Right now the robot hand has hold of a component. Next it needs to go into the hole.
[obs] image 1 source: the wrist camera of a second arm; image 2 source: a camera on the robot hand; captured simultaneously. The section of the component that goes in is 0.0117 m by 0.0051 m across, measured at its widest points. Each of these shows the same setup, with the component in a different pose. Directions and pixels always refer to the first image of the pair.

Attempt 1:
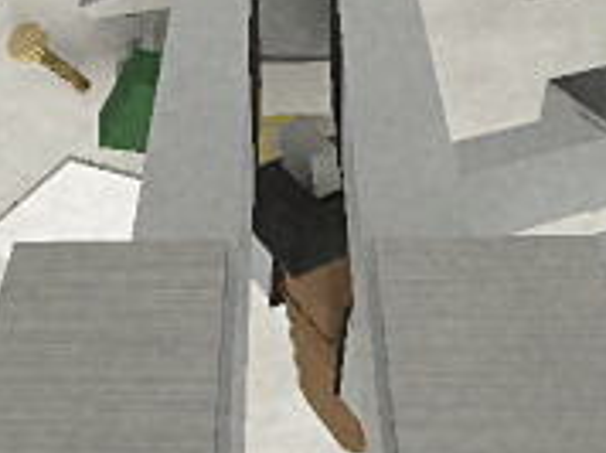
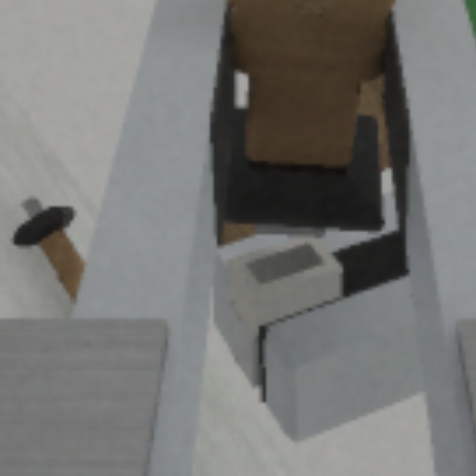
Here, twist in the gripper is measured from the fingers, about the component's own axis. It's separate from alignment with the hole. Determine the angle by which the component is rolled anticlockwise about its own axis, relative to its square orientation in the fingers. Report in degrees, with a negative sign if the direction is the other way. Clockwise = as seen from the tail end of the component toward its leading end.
0
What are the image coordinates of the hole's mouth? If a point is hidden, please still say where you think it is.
(296, 86)
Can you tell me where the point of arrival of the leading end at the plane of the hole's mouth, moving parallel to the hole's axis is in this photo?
(305, 85)

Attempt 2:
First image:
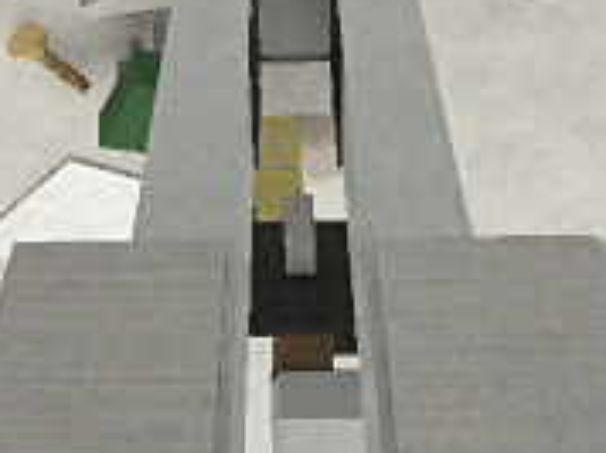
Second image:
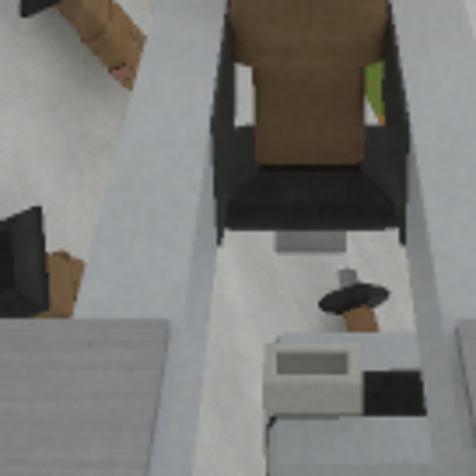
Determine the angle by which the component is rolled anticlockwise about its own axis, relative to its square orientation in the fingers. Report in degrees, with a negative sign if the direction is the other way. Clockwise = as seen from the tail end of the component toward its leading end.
0
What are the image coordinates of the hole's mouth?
(296, 86)
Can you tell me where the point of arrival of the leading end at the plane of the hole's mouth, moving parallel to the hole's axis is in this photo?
(296, 86)

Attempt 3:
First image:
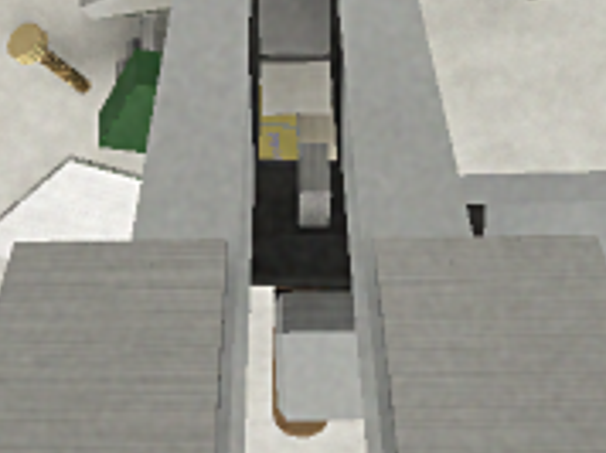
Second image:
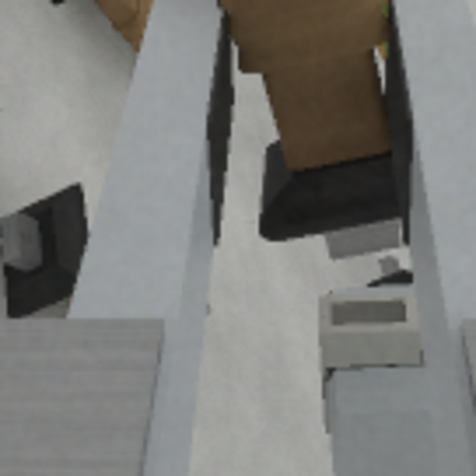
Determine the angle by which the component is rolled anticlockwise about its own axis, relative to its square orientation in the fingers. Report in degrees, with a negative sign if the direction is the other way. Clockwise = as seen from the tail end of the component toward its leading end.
-1
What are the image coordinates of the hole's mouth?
(296, 86)
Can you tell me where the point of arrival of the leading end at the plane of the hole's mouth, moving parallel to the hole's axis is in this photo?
(313, 85)

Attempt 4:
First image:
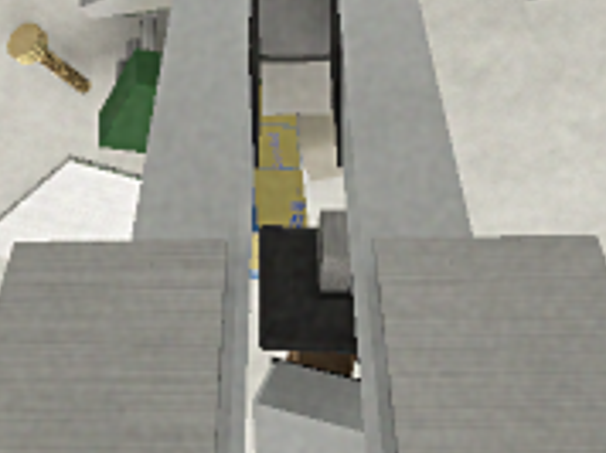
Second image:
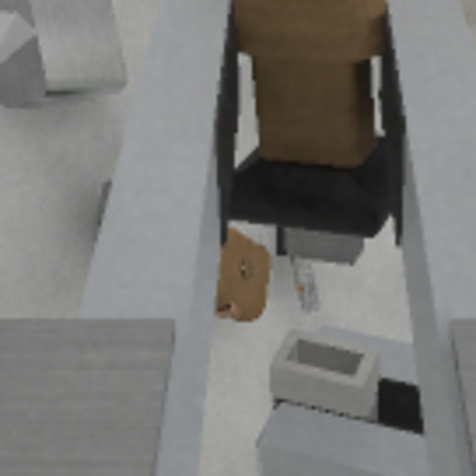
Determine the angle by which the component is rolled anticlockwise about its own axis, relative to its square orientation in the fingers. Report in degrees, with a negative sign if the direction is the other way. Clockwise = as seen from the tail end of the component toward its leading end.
-21
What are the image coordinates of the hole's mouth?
(296, 86)
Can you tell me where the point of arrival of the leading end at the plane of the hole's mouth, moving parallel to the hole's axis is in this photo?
(335, 92)

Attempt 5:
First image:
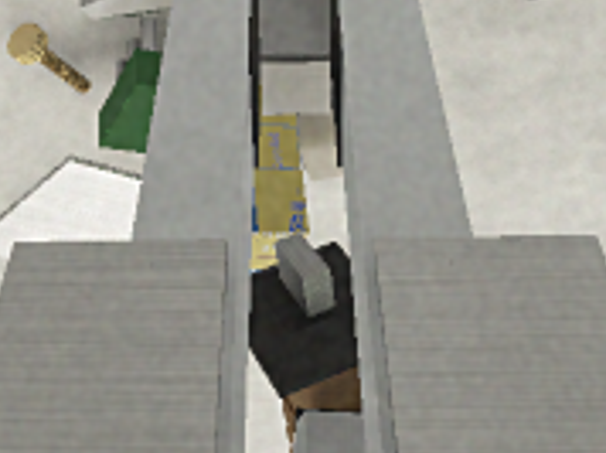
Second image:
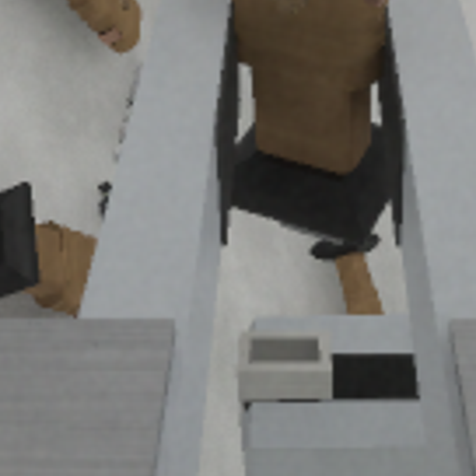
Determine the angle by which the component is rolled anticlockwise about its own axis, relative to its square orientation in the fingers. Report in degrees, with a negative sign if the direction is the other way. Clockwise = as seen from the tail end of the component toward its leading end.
-24
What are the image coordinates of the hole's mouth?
(296, 86)
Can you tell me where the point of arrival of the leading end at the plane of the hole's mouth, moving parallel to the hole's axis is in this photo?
(297, 106)
